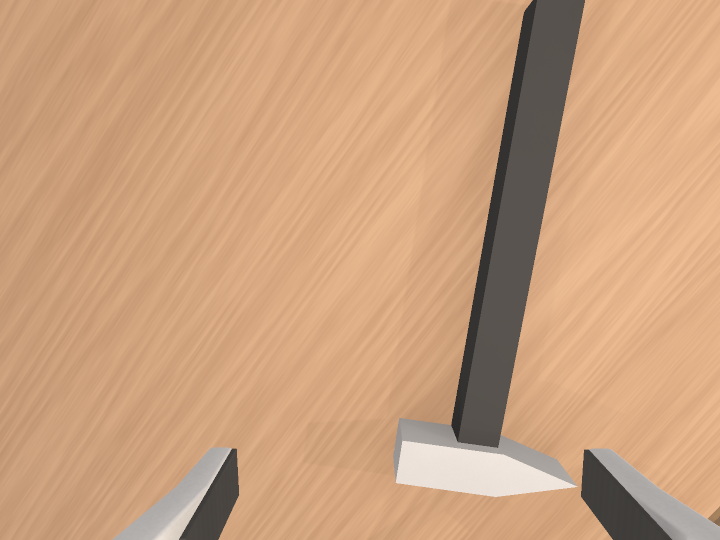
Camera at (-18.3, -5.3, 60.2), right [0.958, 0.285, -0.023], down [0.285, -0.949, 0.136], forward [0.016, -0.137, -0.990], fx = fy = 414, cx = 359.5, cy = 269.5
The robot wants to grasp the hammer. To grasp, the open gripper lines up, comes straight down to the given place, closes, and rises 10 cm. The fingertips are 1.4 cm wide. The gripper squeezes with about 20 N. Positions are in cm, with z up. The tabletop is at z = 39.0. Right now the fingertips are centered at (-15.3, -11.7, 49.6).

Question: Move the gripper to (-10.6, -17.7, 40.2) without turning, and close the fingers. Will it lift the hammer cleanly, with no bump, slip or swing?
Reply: No.

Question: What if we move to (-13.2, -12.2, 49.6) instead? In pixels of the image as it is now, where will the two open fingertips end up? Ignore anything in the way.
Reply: (306, 505) and (648, 507)

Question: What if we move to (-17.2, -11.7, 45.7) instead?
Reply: (221, 391) and (477, 391)

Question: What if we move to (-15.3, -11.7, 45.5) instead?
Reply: (272, 403) and (525, 403)

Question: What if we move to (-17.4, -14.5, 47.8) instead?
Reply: (174, 493) and (462, 494)

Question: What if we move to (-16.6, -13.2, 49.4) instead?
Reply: (183, 498) and (513, 500)

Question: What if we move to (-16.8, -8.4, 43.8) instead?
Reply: (267, 298) and (501, 297)
